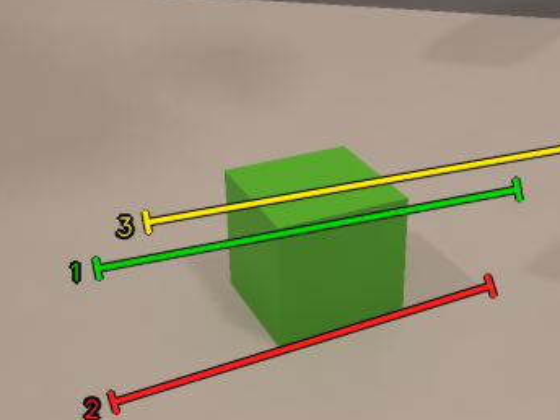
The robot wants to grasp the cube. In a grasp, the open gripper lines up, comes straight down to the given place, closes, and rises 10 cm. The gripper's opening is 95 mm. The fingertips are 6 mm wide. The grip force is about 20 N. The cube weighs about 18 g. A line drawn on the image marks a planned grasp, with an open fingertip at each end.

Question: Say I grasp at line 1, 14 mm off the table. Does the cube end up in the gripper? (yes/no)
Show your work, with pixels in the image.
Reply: Open fingertips: [97, 268] and [517, 189]
Way in: clear.
The fingers overlap it by 14 mm from their tips.
Width at the pads: 27 mm
Once gripped, the pads press on it head-on.
Weight: about 18 g
Center of mass: [313, 243], 6 mm horizontally from the middle of where it's gripped
The pads can hold that.
Answer: yes
